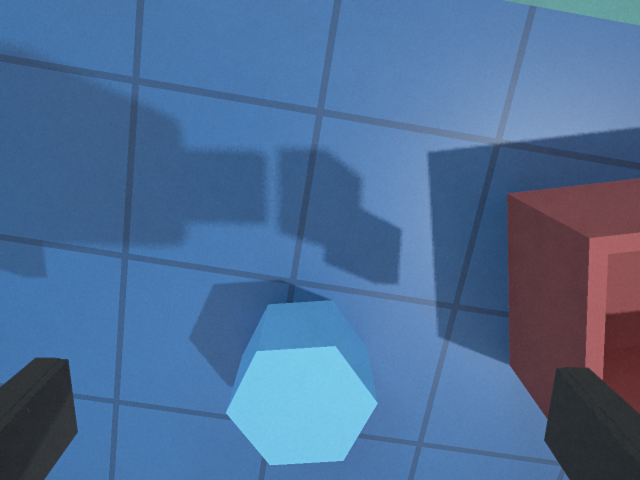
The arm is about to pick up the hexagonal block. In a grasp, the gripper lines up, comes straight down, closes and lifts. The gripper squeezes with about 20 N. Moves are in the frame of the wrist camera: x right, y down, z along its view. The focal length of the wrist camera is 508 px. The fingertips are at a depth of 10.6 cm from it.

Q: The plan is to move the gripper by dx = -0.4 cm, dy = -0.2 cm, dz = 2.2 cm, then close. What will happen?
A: The fingers miss it, and close on air.
